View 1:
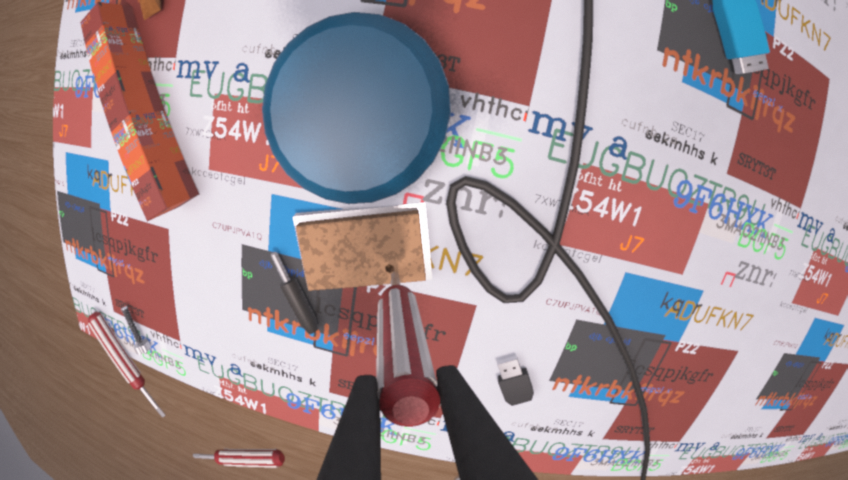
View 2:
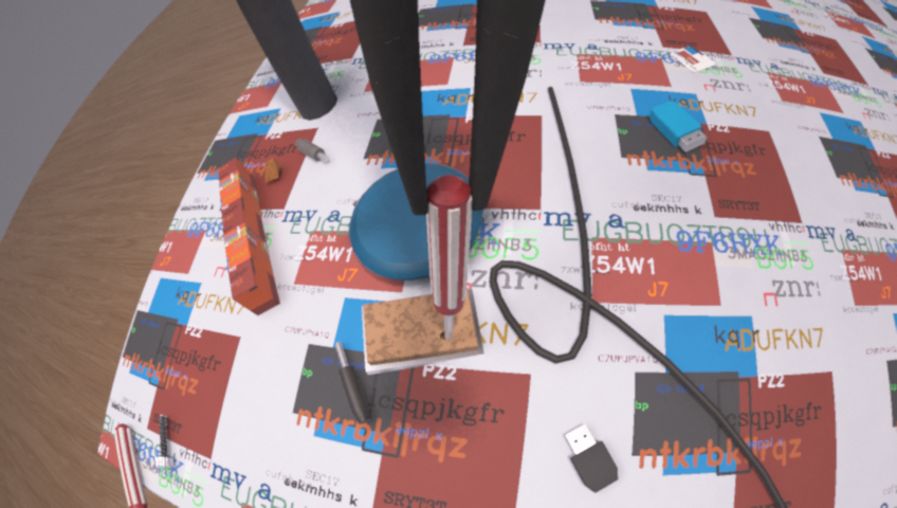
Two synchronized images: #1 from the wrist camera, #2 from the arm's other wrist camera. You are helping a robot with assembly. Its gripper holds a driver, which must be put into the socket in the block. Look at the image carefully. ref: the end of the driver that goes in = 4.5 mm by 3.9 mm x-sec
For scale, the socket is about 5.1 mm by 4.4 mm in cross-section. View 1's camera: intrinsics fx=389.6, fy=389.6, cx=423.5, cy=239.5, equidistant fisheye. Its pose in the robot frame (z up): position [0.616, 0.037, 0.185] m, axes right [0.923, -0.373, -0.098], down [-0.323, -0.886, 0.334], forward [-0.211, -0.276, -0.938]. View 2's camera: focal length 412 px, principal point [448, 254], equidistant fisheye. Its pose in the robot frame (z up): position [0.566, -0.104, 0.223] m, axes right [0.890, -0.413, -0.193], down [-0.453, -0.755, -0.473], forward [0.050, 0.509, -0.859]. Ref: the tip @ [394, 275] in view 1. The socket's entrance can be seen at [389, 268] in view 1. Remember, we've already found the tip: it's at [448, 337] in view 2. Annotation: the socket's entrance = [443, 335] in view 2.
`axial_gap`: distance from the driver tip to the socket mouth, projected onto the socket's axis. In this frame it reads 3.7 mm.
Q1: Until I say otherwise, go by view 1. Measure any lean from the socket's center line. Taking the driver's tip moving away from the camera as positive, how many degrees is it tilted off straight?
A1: 8°
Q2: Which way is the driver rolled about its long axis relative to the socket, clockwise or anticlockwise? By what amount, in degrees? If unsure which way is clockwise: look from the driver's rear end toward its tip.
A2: Hard to tell from this view: probably between 22 degrees clockwise and 6 degrees anticlockwise. I'd look again from closer, or from another side.
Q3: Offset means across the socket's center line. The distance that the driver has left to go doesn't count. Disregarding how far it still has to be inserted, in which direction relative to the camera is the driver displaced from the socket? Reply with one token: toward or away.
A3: away
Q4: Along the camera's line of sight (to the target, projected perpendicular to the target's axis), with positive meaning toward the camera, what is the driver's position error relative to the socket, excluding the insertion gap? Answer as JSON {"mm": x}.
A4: {"mm": -1.8}
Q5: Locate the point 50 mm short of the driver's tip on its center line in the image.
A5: [399, 314]
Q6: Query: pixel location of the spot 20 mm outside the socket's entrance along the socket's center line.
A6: [386, 286]
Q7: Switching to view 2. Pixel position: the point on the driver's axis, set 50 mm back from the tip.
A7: [448, 286]
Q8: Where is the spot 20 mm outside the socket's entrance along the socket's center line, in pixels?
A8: [440, 323]
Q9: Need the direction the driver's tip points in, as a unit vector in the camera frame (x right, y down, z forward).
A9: [0.00, 0.61, 0.79]
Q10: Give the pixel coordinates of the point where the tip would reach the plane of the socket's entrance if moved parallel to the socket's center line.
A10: [449, 339]
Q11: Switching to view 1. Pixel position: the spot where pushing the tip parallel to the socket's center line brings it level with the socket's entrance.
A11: [395, 272]
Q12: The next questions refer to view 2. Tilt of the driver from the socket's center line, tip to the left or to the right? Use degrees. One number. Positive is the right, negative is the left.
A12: -6
